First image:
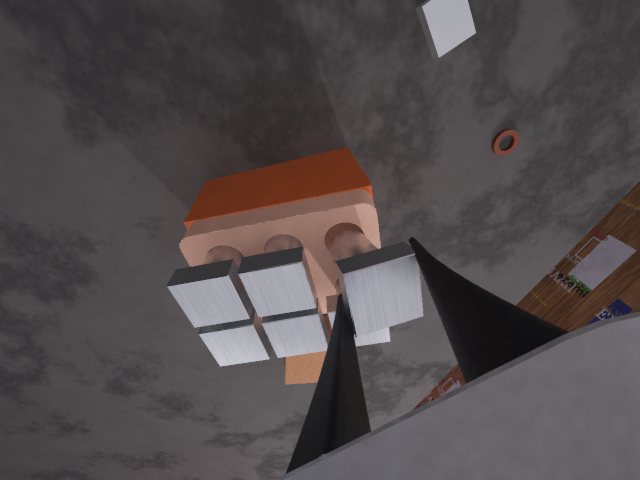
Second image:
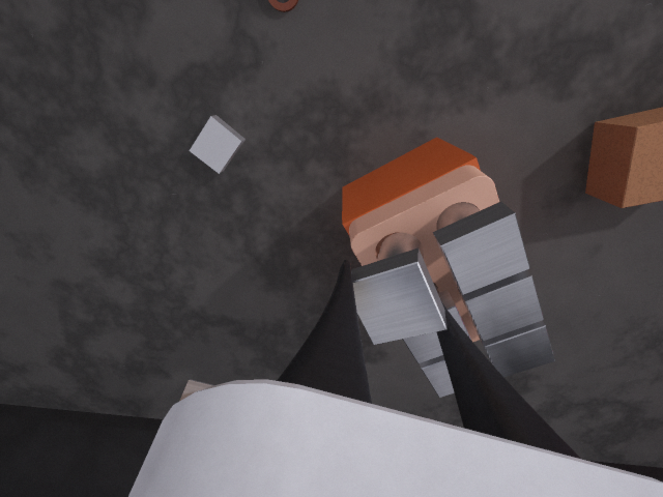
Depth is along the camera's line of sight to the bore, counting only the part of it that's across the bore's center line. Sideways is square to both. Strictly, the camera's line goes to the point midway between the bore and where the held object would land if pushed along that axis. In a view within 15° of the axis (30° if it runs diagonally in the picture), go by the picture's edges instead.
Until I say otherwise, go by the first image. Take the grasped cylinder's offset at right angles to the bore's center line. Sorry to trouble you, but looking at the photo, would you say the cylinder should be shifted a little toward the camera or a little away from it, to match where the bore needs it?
toward
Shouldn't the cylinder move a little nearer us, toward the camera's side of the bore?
Yes
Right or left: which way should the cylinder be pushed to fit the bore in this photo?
It should be pushed to the left.
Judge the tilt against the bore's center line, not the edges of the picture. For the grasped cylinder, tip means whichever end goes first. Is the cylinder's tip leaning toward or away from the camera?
It's leaning away from the camera.
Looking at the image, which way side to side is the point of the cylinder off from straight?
Left
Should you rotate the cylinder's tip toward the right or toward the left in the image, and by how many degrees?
Toward the right, 13°
